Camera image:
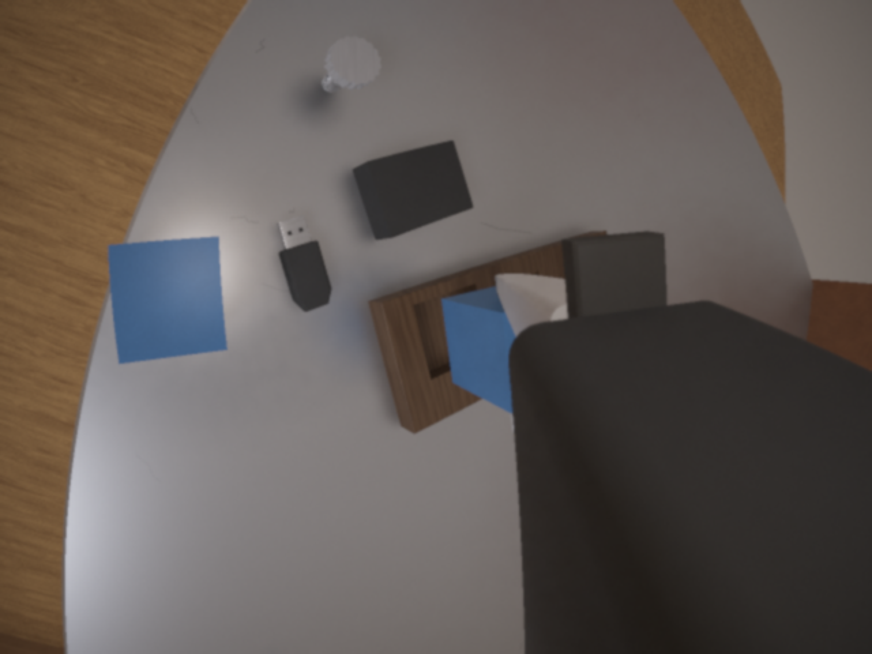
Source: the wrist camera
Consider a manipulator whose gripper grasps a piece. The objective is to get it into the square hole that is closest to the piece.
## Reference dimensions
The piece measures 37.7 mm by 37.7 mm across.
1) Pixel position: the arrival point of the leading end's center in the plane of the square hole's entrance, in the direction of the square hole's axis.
(447, 325)

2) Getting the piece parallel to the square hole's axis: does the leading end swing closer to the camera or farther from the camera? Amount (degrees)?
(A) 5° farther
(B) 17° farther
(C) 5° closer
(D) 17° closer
C

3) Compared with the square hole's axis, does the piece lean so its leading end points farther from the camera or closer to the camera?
farther

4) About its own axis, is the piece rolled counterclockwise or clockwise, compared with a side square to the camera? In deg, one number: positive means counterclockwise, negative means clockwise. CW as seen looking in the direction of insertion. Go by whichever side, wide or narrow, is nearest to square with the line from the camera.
28

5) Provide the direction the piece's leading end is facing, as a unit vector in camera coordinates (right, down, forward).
[-0.46, -0.16, 0.87]

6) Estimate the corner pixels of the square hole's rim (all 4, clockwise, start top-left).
(413, 305), (475, 283), (489, 353), (430, 379)

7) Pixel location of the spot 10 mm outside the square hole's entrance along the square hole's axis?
(465, 332)

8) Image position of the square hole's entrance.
(453, 330)

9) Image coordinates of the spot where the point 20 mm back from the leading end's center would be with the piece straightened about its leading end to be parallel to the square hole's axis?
(514, 336)

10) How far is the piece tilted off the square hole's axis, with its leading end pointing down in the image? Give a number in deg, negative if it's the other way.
-4

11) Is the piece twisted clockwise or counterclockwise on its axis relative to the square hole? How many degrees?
clockwise, 4°

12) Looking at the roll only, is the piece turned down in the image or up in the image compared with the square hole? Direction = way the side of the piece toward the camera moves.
up

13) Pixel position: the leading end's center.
(483, 331)

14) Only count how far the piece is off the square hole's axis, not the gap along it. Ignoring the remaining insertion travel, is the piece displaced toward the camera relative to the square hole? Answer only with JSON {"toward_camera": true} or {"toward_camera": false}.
{"toward_camera": true}

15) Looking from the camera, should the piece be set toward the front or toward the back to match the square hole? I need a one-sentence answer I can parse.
It should be set toward the back.
